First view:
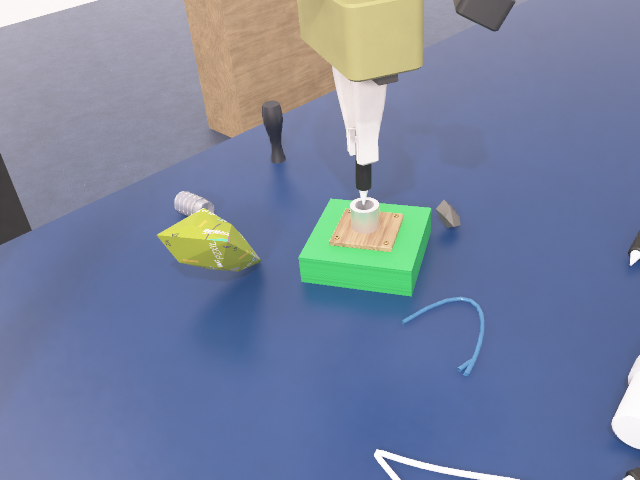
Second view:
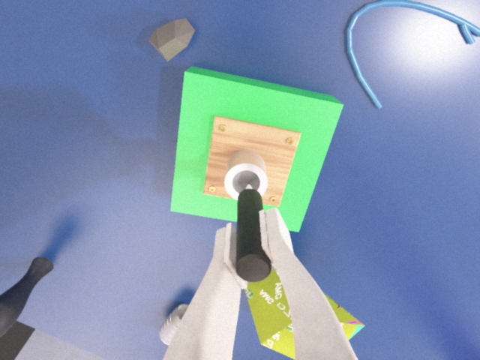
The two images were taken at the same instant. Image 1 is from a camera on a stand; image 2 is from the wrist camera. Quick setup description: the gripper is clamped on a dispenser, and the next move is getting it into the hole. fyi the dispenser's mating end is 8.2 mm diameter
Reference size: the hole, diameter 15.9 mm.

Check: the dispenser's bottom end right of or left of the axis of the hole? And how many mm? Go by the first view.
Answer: Left, 0.7 mm
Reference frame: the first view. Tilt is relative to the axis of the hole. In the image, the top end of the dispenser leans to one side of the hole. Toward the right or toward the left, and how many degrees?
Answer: Toward the right, 3°
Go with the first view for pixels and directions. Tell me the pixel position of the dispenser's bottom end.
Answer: x=363, y=203
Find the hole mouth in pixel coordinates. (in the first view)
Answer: x=364, y=204
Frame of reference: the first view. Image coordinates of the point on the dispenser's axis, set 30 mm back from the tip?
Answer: x=363, y=171
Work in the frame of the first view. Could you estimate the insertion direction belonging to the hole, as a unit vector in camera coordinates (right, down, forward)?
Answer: [0.08, 0.82, 0.57]
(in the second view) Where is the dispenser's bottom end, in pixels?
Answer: x=248, y=185
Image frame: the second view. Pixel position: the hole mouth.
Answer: x=246, y=183
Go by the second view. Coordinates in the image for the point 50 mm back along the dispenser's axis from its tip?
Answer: x=251, y=238
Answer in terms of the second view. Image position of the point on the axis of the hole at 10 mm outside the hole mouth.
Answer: x=246, y=191
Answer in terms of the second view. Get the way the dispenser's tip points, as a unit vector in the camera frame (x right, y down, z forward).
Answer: [-0.01, -0.43, 0.90]
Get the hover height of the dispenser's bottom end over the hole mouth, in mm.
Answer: 1.8 mm
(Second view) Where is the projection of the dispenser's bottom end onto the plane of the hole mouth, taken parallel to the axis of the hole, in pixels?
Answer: x=248, y=184
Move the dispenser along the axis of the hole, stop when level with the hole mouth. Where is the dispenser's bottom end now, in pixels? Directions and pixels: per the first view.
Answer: x=363, y=205
